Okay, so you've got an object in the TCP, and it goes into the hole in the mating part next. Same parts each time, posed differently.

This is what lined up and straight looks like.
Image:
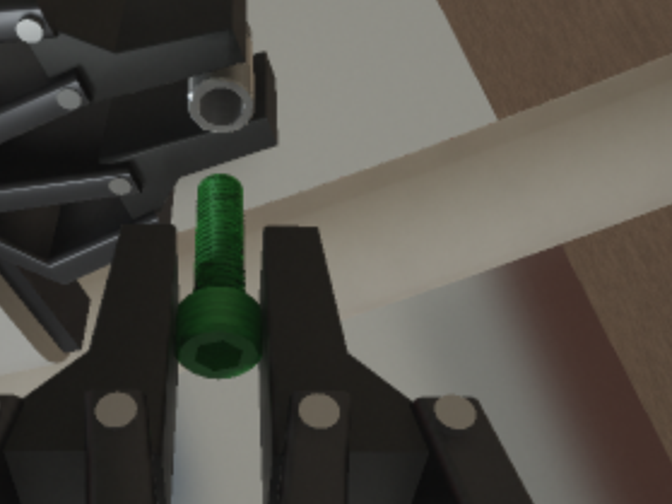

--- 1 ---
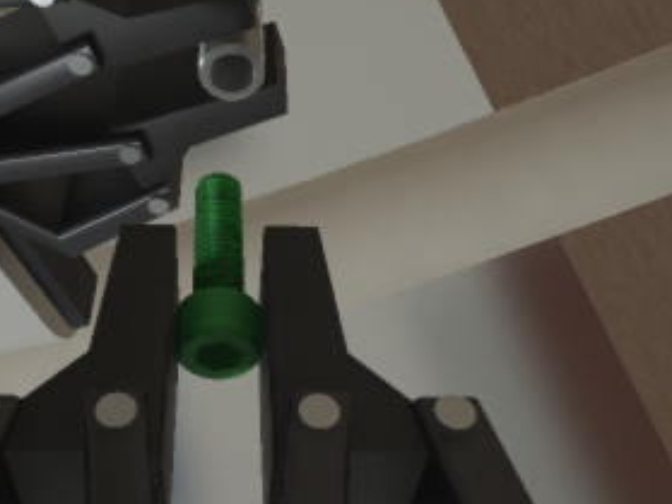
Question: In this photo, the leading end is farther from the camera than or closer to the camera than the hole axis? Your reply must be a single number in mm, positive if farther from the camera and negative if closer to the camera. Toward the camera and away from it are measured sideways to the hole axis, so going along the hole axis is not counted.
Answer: 4.1
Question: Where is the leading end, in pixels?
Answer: x=218, y=188

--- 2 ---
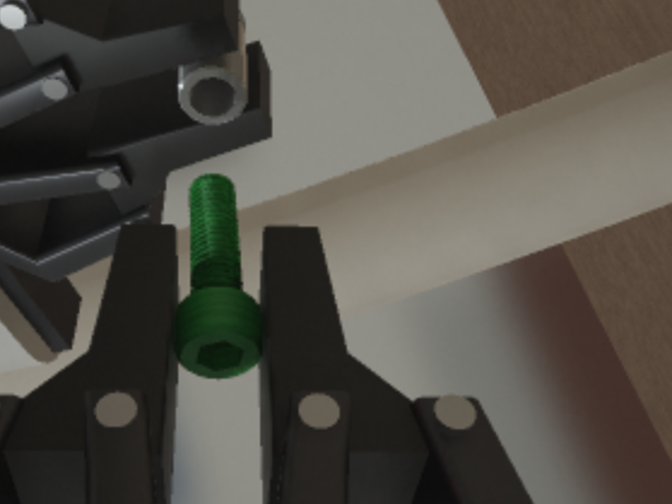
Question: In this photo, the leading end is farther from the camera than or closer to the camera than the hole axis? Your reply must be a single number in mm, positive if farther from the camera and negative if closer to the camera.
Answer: 4.5
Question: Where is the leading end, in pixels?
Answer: x=212, y=189

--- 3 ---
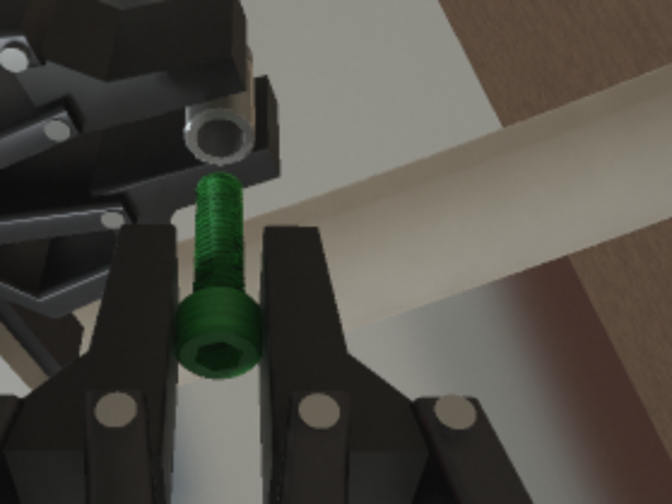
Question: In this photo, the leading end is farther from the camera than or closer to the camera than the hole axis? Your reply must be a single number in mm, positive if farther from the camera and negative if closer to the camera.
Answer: 1.7
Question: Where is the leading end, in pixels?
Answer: x=219, y=188

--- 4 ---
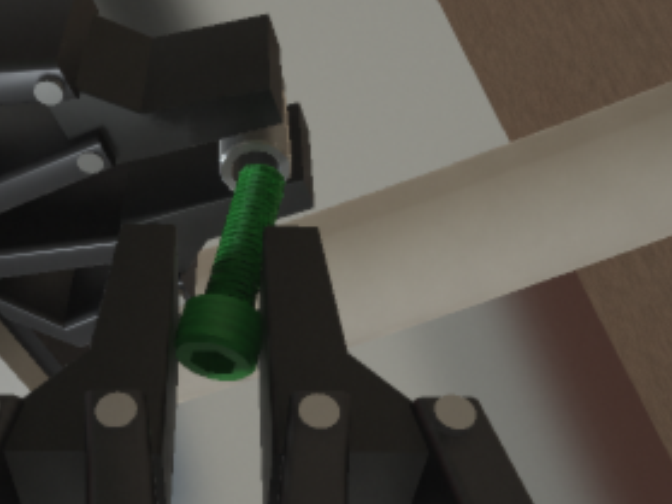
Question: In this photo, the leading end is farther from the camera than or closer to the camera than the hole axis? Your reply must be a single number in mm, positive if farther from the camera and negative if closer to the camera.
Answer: -3.2
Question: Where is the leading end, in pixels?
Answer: x=262, y=178
